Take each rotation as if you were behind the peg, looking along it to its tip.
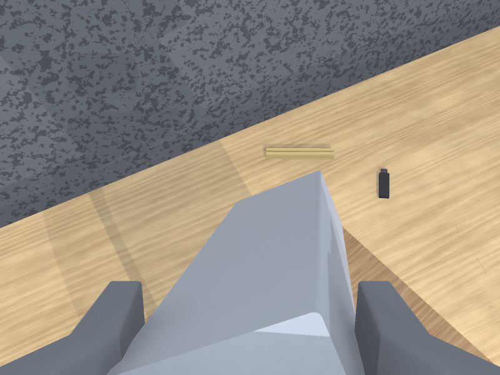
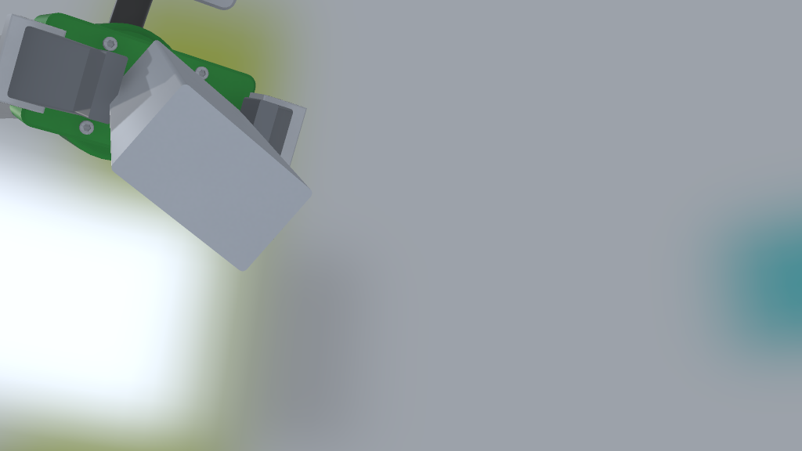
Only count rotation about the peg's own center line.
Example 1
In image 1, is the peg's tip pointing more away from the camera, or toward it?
Away
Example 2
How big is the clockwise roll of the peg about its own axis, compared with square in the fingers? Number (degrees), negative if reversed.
-23
